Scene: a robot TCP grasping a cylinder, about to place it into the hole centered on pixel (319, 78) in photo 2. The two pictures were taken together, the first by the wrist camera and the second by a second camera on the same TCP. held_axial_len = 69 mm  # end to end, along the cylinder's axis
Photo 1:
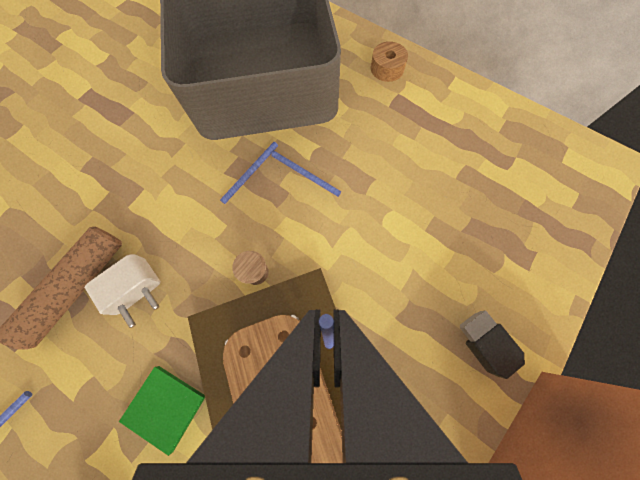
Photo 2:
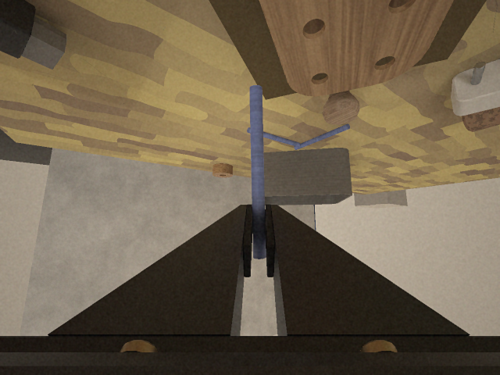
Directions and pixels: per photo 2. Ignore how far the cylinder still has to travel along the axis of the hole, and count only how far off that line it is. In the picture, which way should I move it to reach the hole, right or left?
right
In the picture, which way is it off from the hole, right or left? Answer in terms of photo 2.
left
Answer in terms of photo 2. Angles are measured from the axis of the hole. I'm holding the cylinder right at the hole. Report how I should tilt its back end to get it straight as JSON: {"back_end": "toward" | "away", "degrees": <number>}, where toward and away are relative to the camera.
{"back_end": "toward", "degrees": 9}
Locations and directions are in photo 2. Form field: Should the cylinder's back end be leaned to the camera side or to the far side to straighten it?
The back end should be leaned 9° to the camera side.
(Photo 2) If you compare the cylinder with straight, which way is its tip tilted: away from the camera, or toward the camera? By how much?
Toward the camera, 9 degrees
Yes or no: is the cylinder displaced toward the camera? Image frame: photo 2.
Yes
